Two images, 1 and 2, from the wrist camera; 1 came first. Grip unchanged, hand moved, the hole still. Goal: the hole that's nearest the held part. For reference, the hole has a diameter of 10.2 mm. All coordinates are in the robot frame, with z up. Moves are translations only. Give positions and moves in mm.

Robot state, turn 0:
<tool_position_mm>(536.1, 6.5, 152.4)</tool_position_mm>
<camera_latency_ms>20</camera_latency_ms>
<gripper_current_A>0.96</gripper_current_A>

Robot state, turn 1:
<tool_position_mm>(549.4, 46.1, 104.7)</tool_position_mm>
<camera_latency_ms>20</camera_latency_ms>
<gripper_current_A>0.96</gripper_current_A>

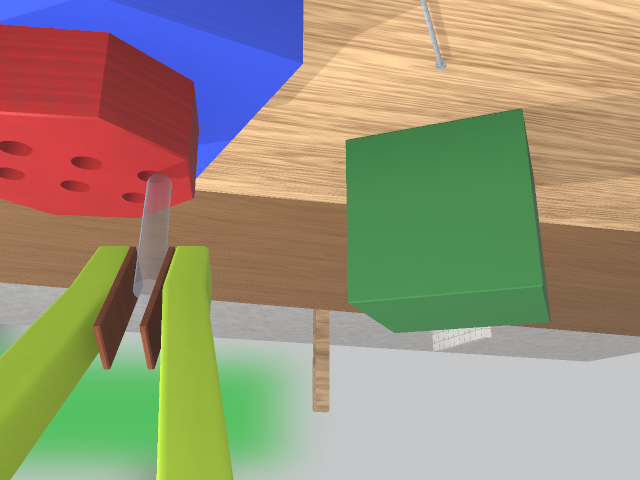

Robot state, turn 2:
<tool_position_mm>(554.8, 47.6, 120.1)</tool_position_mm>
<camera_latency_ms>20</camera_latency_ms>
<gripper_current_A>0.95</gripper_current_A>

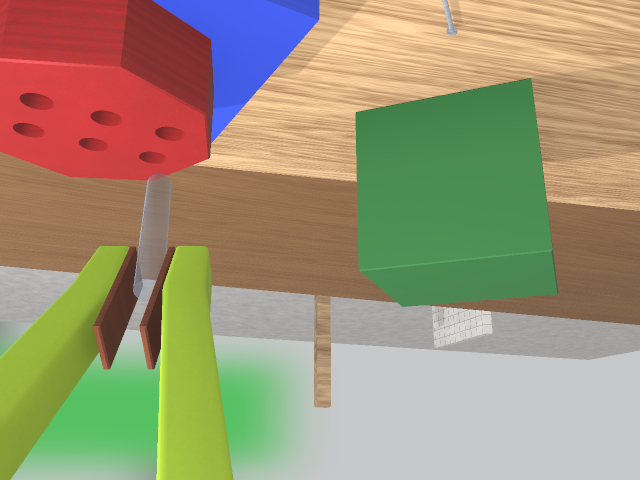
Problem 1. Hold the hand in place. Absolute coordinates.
(554.8, 47.6, 120.1)
